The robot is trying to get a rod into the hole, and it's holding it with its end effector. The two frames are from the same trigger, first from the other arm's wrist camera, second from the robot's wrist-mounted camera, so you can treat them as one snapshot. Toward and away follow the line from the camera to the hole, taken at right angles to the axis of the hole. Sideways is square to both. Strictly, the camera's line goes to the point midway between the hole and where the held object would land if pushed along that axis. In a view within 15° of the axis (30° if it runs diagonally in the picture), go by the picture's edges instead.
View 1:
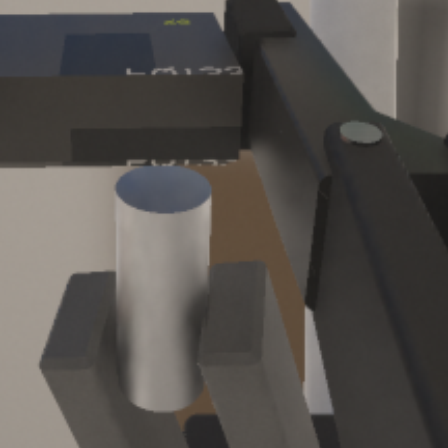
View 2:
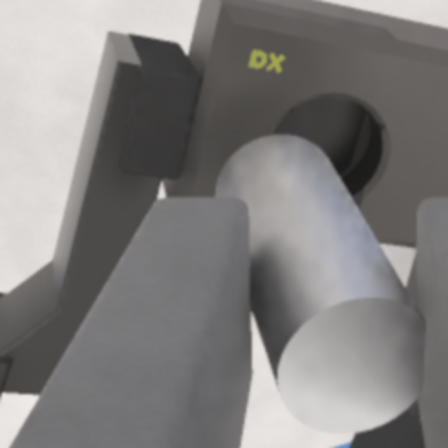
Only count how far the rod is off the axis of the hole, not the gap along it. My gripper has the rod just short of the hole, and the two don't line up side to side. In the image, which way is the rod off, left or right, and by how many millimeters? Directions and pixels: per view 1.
Right, 9 mm
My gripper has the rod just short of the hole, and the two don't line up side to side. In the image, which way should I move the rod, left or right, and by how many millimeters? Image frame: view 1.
Left, 9 mm
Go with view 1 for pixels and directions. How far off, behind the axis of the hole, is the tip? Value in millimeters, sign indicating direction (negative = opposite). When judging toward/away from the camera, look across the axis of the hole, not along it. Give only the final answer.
-2
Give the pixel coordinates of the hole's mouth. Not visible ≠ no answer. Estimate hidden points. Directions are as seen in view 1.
(109, 132)
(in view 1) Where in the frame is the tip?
(163, 187)
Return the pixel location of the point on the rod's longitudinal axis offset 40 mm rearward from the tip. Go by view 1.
(160, 373)
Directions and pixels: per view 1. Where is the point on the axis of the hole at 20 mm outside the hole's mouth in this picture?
(111, 232)
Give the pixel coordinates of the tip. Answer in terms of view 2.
(276, 191)
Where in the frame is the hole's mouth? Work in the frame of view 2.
(327, 155)
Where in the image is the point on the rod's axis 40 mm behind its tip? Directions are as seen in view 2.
(355, 362)
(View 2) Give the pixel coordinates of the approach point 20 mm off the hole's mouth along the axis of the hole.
(365, 218)
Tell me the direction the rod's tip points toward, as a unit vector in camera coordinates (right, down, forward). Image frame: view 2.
[-0.25, -0.44, 0.86]
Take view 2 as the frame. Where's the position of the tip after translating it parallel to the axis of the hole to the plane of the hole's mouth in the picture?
(263, 163)
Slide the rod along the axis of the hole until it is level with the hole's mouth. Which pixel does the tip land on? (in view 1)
(163, 139)
